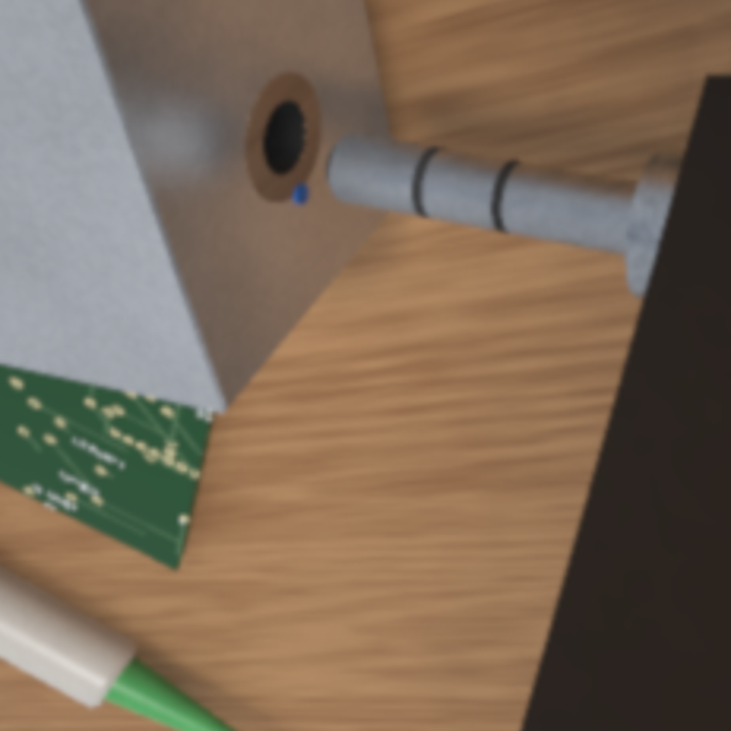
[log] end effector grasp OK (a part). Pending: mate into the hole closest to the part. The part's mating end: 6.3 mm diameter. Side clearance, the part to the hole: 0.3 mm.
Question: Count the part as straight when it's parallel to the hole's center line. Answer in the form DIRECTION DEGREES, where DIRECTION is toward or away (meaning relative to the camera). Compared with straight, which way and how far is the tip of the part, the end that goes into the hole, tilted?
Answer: away 2
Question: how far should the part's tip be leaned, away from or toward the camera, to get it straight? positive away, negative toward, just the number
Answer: -2°
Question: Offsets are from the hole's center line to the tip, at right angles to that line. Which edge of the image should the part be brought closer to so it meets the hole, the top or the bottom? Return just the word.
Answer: top
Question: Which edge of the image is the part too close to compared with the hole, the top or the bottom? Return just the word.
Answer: bottom
